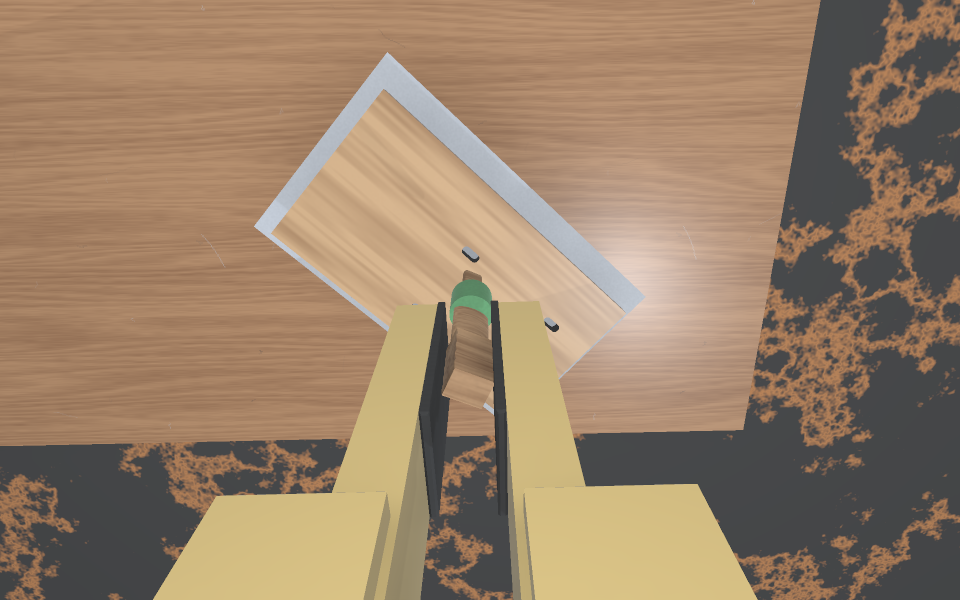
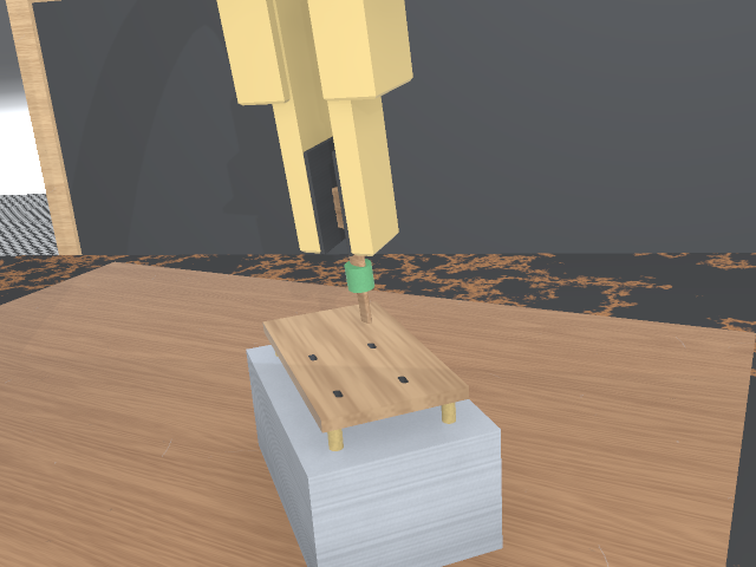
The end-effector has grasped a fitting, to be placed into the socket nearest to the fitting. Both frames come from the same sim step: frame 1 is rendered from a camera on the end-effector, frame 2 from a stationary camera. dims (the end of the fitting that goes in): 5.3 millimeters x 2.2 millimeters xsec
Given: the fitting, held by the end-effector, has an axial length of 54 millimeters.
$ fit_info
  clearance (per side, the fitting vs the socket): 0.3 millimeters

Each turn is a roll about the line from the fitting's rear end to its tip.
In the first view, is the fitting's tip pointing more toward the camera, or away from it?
Away
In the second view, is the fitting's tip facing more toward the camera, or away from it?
Away
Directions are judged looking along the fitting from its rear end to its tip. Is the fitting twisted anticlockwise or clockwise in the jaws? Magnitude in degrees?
Clockwise, 25 deg
